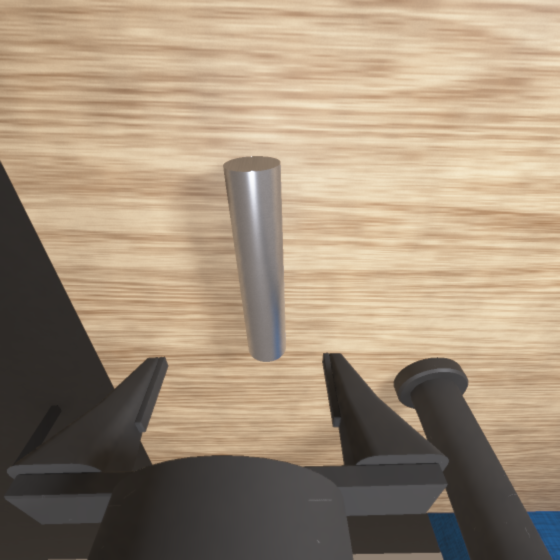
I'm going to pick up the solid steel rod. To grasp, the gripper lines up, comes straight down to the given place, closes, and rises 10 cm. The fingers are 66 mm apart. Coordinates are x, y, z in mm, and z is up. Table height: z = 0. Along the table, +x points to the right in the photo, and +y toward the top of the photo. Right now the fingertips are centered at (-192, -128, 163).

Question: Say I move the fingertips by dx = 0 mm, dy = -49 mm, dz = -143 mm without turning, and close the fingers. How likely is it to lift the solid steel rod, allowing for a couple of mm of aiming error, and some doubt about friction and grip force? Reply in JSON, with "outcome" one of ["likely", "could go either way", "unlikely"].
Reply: {"outcome": "could go either way"}

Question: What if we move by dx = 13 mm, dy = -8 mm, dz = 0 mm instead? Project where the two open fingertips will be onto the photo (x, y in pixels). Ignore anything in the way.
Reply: (200, 372) and (349, 368)

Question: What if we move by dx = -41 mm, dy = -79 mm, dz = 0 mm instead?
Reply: (125, 450) and (239, 447)
